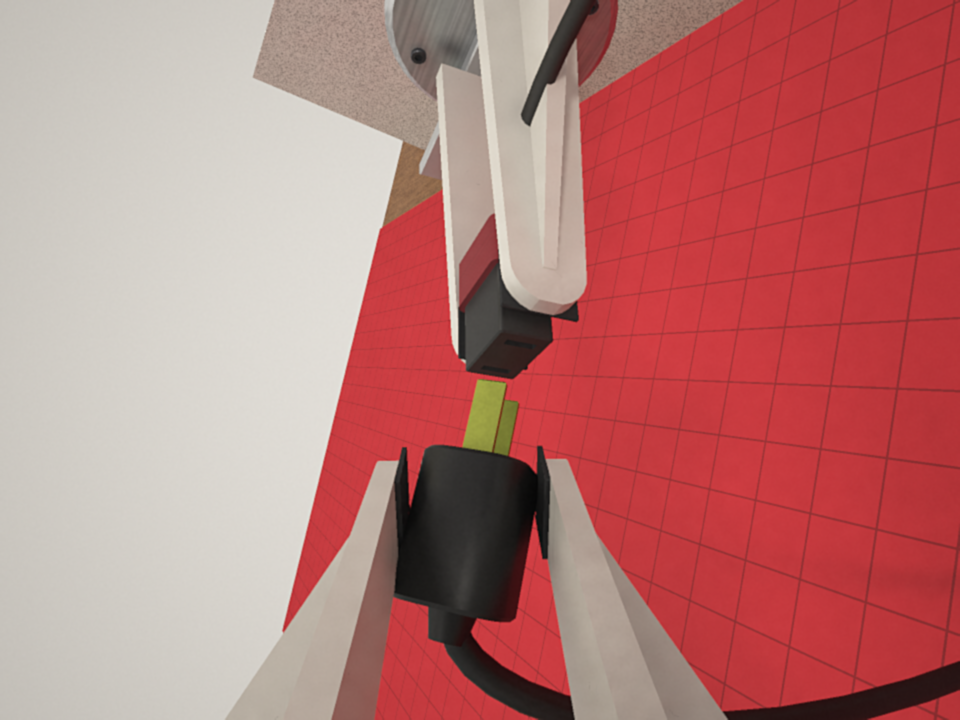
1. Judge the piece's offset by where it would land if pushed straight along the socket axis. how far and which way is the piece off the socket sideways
2 mm left

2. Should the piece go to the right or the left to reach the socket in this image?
The right

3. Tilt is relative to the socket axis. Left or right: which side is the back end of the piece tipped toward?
Left

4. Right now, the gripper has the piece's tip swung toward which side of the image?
Right

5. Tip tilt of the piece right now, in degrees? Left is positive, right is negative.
-13°

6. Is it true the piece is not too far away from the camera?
No

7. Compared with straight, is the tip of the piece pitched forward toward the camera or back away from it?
The tip is pitched forward toward the camera.

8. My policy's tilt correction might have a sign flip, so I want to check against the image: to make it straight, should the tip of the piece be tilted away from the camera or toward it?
The tip should be tilted away from the camera.
